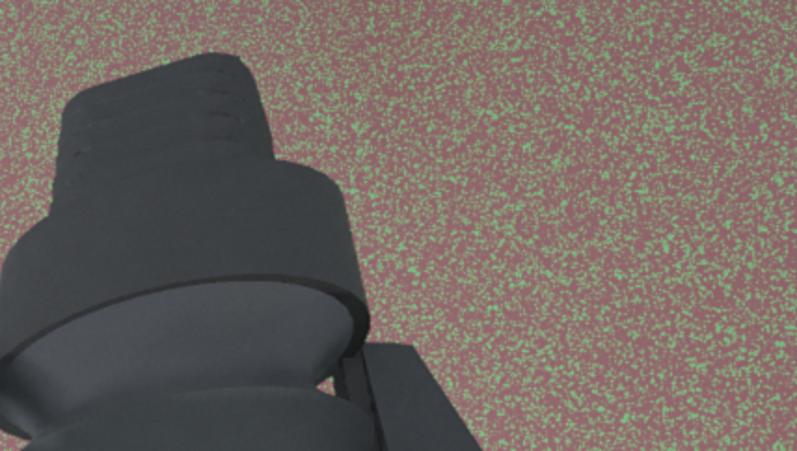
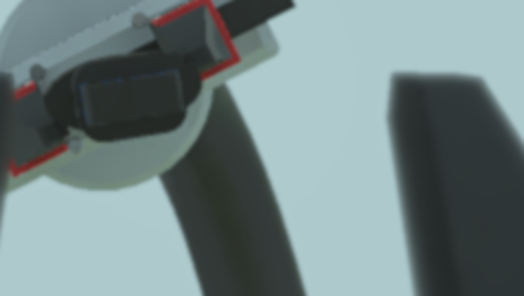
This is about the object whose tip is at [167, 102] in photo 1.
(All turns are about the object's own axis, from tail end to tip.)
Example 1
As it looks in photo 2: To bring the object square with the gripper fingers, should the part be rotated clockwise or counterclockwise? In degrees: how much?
18 degrees counterclockwise
